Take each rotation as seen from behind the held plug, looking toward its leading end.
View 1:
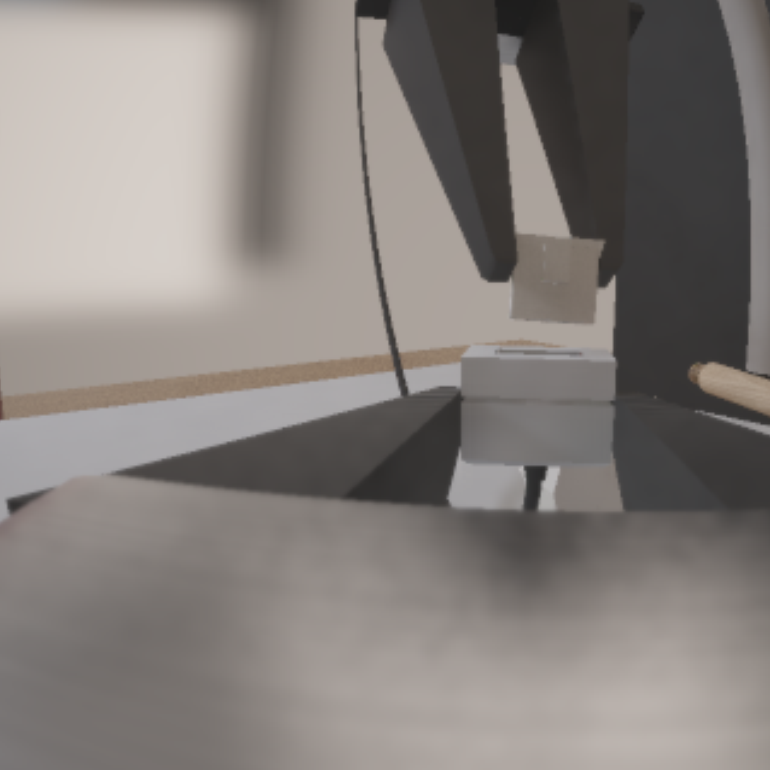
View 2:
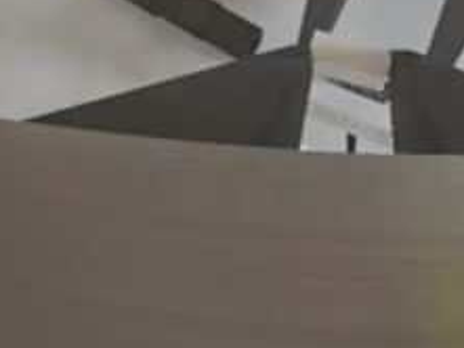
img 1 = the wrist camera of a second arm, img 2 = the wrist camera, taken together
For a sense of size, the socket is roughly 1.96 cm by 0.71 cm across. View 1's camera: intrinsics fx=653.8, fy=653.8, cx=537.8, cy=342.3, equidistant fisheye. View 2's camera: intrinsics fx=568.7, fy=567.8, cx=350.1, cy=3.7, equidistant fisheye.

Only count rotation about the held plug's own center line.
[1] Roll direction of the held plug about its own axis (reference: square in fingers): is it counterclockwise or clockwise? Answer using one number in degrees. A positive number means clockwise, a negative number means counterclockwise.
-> 15

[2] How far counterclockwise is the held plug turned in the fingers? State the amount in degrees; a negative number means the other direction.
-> -15
